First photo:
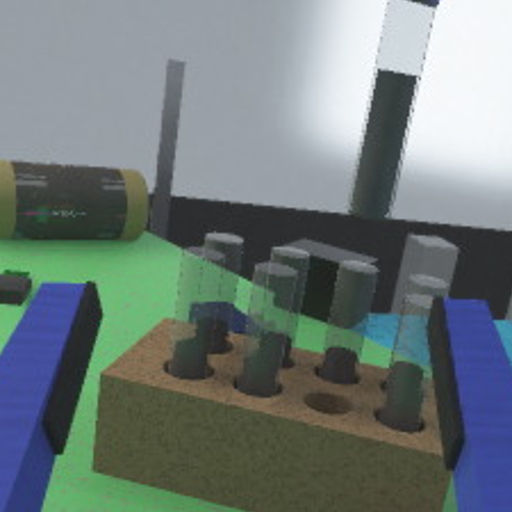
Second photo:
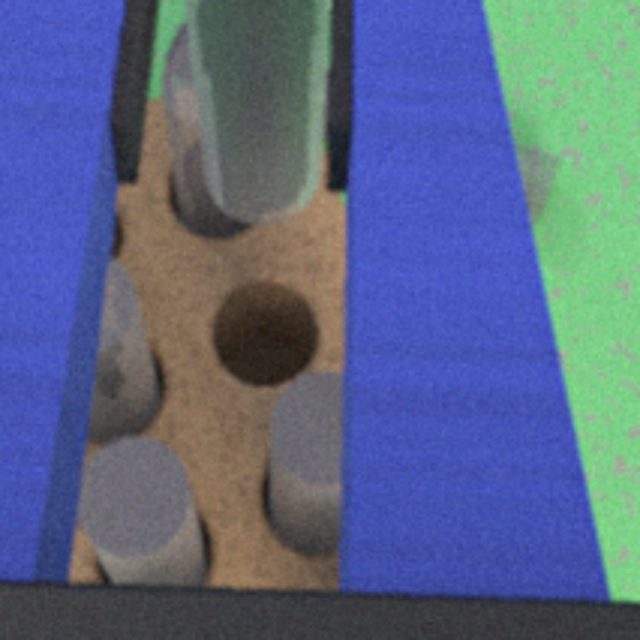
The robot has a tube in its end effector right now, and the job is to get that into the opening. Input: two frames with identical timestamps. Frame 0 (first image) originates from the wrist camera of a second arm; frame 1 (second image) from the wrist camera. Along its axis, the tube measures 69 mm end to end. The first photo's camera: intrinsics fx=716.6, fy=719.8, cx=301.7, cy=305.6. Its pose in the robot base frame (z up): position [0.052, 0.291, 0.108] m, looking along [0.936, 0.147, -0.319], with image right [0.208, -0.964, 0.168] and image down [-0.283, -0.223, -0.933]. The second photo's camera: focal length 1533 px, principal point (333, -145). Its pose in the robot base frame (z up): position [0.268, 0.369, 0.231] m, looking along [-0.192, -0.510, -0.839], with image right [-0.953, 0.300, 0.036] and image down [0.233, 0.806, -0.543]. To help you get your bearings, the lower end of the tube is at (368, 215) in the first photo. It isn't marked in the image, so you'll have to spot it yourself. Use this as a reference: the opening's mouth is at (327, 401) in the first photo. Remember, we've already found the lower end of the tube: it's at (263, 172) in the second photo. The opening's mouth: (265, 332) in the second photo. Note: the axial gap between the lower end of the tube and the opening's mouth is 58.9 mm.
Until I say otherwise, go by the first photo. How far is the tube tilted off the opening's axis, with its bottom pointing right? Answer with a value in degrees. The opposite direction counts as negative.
0
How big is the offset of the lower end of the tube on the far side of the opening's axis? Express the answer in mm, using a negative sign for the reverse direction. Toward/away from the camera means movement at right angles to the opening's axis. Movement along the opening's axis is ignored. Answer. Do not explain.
-0.2
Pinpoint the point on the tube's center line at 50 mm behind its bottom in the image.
(406, 27)
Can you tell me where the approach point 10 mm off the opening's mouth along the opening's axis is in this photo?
(333, 372)
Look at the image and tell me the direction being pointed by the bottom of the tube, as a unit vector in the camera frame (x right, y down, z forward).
[-0.17, 0.94, 0.31]
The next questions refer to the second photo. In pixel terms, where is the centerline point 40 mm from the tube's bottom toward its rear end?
(257, 3)
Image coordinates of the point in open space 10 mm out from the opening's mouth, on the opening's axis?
(265, 311)
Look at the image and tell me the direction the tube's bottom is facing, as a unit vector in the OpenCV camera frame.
[-0.02, 0.54, 0.84]
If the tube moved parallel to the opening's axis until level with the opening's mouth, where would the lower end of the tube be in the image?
(264, 326)
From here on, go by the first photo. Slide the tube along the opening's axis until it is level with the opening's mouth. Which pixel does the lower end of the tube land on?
(330, 402)
